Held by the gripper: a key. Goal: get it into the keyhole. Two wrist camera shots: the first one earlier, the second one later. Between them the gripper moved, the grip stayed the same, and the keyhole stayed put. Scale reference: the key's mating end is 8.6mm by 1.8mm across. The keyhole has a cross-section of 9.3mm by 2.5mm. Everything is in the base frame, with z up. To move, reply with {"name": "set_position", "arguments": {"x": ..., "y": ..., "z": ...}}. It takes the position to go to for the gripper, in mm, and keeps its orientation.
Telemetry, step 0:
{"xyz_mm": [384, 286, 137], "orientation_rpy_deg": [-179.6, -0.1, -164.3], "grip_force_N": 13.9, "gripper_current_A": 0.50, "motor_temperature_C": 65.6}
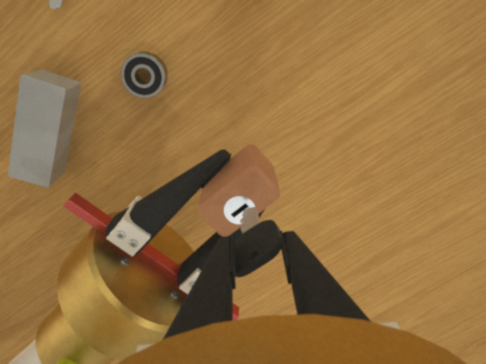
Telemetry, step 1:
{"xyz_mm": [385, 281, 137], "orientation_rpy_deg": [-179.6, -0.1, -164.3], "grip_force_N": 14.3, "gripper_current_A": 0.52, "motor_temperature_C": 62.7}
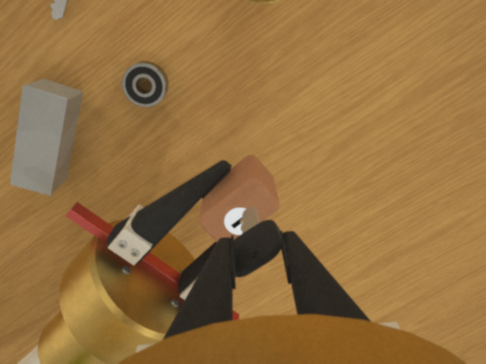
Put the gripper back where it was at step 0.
{"name": "set_position", "arguments": {"x": 384, "y": 286, "z": 137}}
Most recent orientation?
[-179.6, -0.1, -164.3]
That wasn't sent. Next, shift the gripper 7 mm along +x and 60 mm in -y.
{"name": "set_position", "arguments": {"x": 392, "y": 221, "z": 137}}
